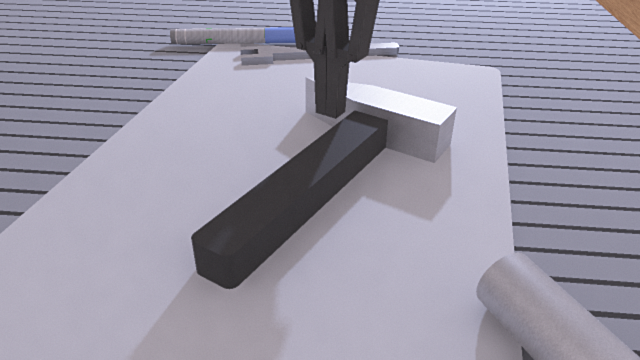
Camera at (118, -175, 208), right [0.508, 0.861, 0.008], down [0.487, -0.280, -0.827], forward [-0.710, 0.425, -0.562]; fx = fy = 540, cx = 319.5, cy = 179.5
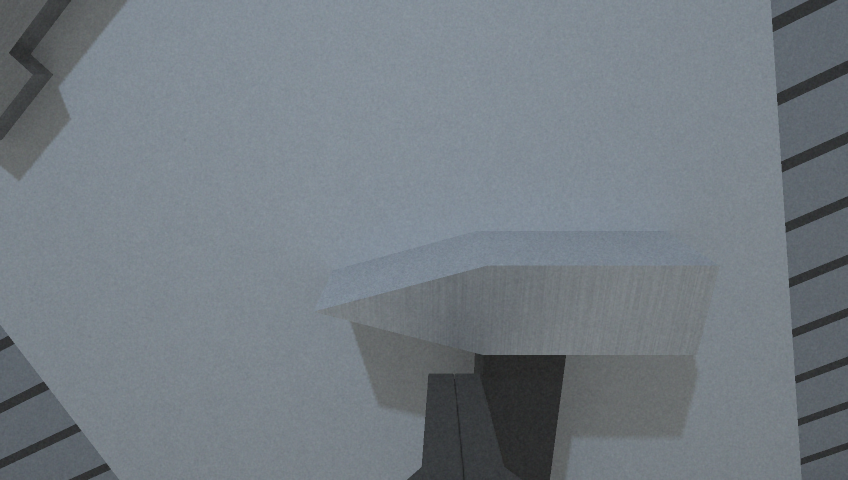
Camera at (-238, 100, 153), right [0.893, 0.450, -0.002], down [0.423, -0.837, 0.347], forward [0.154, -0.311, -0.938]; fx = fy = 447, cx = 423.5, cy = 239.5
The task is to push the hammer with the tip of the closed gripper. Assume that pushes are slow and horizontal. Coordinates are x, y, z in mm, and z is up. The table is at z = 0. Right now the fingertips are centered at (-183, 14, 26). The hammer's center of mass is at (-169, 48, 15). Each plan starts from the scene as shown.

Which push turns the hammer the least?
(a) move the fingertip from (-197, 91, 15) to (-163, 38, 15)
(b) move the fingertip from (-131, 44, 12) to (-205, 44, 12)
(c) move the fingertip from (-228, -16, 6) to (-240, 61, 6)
(a)

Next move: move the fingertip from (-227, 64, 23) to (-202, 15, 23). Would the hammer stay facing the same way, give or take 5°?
No

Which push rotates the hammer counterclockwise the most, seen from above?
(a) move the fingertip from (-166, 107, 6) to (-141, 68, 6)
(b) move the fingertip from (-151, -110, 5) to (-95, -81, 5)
(b)

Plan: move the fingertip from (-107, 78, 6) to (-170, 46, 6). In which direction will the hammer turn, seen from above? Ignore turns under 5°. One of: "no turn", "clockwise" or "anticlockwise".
no turn

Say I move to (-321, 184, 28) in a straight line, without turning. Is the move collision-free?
No

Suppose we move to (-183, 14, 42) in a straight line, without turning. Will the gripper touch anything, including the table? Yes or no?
No

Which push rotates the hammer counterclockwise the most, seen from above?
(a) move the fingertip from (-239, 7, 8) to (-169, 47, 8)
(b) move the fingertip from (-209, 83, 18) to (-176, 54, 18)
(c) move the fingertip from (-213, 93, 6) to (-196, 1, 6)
(c)

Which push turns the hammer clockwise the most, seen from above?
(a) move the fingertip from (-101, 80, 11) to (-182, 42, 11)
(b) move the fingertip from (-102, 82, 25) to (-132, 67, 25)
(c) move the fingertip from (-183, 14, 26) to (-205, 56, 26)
(c)

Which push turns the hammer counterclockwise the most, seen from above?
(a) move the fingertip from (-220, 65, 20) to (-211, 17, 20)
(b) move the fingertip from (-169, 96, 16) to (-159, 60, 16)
(a)

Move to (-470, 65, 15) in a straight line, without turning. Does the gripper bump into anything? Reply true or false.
true
